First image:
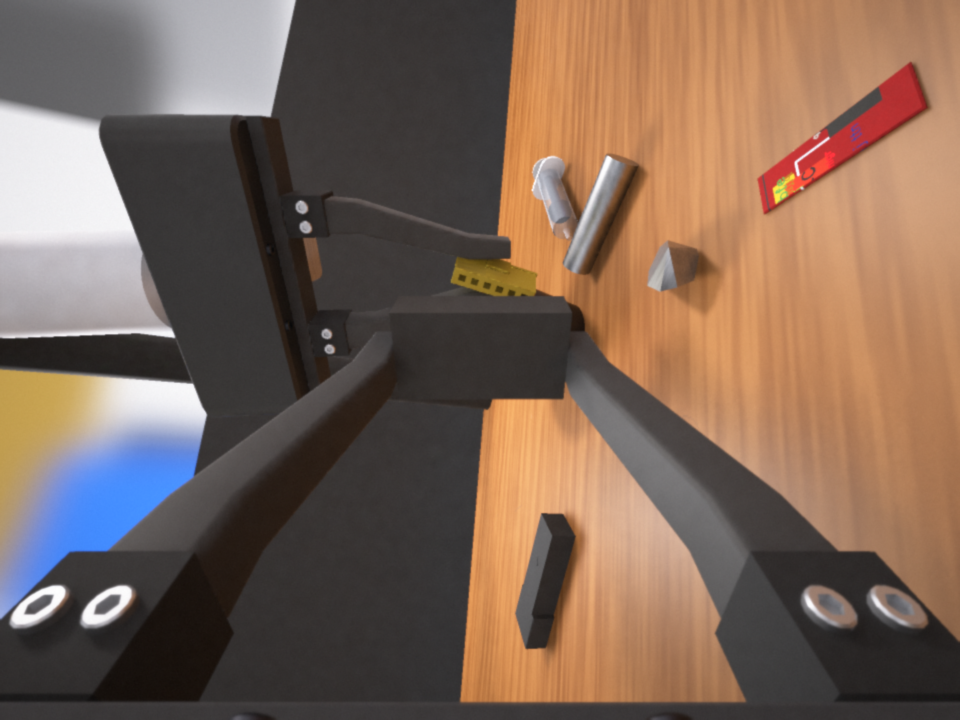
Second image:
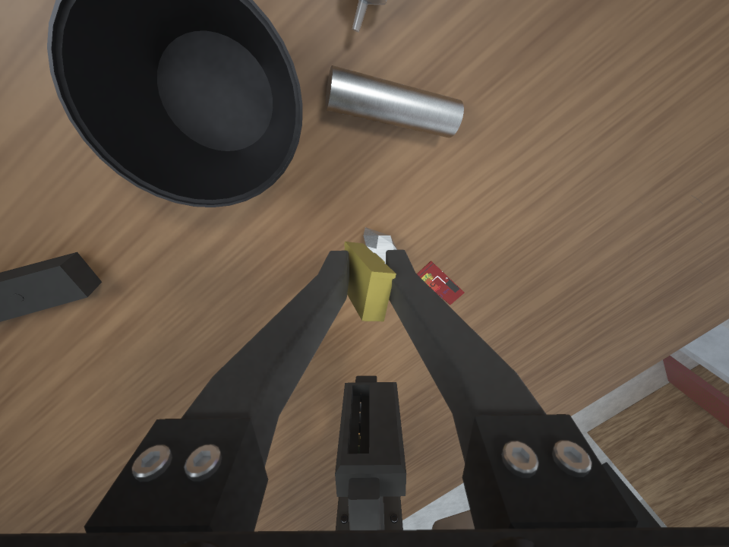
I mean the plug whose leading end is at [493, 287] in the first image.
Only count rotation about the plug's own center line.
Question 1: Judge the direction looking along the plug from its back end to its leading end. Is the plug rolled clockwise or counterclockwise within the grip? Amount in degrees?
18° counterclockwise
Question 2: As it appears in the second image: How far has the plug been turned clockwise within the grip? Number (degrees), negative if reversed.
-18
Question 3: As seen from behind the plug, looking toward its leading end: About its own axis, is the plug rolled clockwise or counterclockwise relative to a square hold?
Counterclockwise
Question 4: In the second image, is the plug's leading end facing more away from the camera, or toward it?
Away
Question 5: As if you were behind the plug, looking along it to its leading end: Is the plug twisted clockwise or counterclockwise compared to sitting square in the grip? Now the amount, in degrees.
18° counterclockwise
